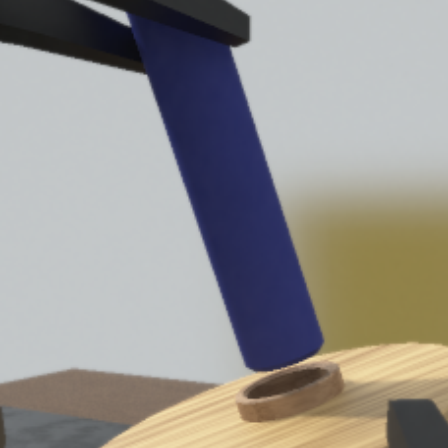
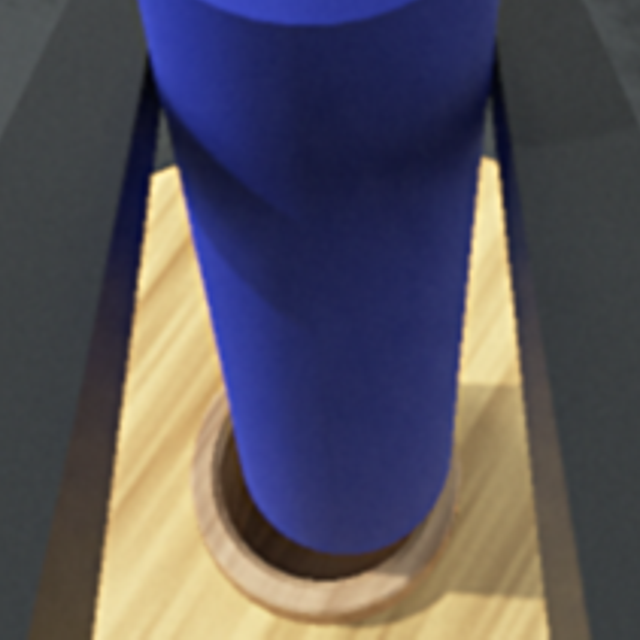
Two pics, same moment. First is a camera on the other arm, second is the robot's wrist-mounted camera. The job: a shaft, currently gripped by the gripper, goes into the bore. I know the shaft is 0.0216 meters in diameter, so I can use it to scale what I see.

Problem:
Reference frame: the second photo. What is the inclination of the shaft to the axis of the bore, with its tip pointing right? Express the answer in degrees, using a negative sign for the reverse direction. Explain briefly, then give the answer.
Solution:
Tip at (346, 448)
50 mm back along its center line: (336, 263)
If it were straight, that would be at (336, 263)
The difference has a component of 0.0 px left
At about 12.44 px/mm, that's 0.0 / 12.44 = 0.0 mm
Its tail end leans asin(0.0 / 50) = 0° that way
Answer: 0

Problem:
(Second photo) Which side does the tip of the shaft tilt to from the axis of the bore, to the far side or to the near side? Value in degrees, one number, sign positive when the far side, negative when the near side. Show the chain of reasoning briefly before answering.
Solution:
If it were straight, the shaft would be seen about 16° from end-on
It's seen about 16° from end-on
Its tail end leans 16 - 16 = 0°
Answer: 0
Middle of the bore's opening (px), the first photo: (286, 380)
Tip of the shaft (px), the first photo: (286, 359)
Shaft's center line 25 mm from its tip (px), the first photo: (256, 268)
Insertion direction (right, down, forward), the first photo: [0.32, 0.93, 0.17]
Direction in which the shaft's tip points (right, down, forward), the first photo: [0.32, 0.93, 0.17]
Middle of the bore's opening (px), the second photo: (325, 468)
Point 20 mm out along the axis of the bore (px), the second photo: (319, 408)
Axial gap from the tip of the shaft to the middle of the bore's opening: 5.8 mm
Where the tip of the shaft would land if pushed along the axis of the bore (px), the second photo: (347, 464)
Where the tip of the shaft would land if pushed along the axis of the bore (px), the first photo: (293, 379)
